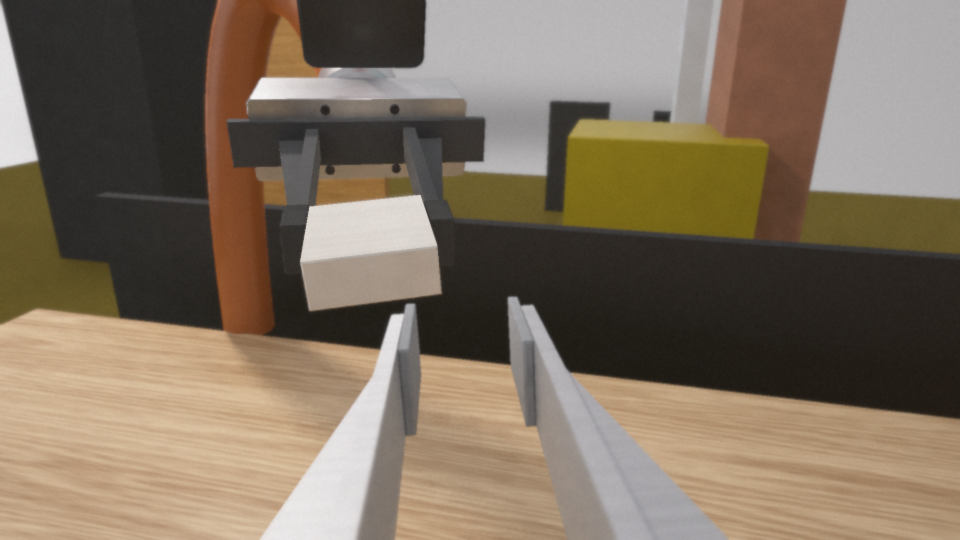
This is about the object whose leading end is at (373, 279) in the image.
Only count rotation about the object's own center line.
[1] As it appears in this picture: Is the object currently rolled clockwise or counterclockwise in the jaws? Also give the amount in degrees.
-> counterclockwise, 4°
